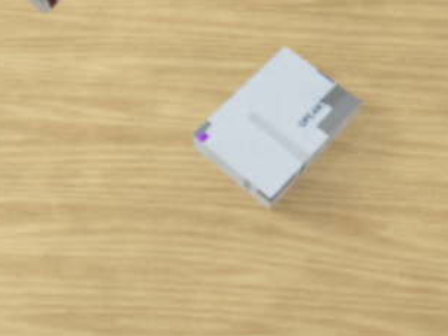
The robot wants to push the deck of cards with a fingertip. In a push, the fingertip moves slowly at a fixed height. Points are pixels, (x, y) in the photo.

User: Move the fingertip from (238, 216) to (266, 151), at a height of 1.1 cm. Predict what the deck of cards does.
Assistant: It slides along with almost no turn.
